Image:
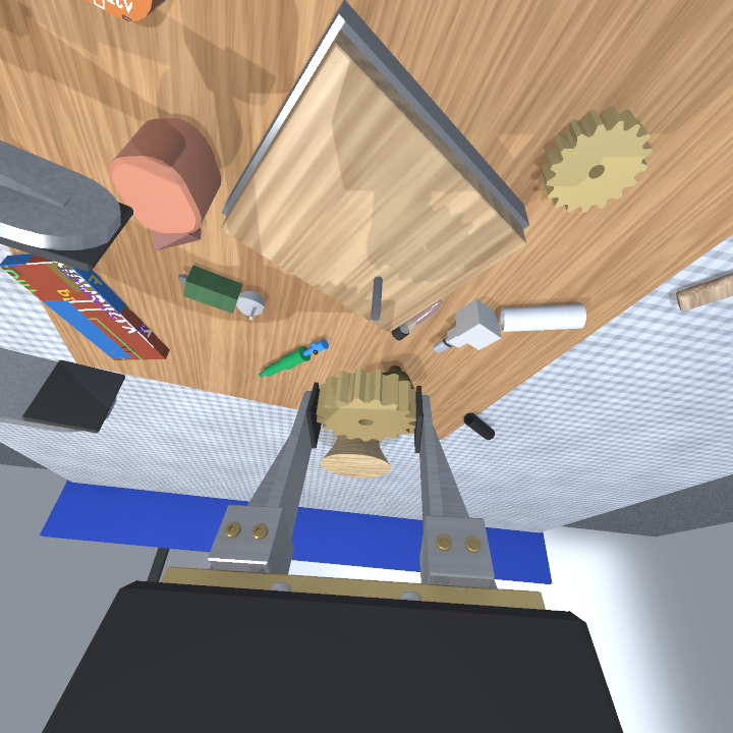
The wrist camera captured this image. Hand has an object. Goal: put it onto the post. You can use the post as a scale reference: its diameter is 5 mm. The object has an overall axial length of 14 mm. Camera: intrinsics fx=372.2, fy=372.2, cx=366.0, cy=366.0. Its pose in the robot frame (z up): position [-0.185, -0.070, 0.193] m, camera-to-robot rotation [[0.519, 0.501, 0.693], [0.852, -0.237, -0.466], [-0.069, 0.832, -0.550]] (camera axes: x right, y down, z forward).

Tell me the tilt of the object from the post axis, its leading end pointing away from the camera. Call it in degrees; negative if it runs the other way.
-1
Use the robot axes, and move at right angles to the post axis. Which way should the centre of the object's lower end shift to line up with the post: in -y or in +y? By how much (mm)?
-y, 1.7 mm
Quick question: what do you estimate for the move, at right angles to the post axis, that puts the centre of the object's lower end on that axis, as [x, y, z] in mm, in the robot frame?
[4.3, -1.7, 0.0]
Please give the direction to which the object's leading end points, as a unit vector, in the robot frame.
[-0.01, 0.00, -1.00]
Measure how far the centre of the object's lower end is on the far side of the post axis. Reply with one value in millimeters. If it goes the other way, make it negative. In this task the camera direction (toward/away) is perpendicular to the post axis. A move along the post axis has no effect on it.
-4.5
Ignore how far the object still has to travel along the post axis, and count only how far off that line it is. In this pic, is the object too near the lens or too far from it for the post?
Too near
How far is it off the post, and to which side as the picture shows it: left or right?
0.9 mm to the left
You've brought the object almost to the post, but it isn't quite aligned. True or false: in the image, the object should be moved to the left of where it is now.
False
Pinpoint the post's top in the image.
(375, 317)
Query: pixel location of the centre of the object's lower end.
(367, 394)
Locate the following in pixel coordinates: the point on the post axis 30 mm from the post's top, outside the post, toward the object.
(372, 364)
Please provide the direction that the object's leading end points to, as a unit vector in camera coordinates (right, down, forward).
[0.06, -0.84, 0.54]
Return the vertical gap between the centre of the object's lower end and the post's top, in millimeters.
49.0 mm
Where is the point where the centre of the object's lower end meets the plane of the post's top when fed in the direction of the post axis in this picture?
(374, 311)
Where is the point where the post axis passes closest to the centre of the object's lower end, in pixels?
(369, 399)
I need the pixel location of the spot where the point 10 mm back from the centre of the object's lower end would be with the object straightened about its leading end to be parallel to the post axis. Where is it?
(366, 414)
